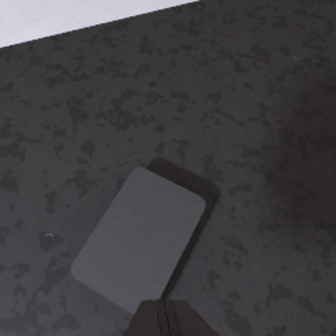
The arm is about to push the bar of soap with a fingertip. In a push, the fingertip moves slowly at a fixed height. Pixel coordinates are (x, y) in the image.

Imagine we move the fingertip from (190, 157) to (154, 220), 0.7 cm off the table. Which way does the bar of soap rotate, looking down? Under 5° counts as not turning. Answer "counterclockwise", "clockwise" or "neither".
neither
